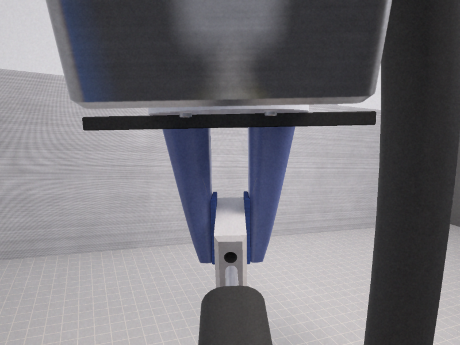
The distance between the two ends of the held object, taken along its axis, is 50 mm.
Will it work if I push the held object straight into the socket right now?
Yes. It's lined up and straight, so push it straight in.
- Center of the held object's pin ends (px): [231, 290]
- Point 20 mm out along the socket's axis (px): [231, 314]
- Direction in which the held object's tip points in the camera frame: [-0.03, -0.35, 0.94]
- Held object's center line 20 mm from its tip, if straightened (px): [231, 332]
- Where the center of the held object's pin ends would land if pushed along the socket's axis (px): [231, 277]
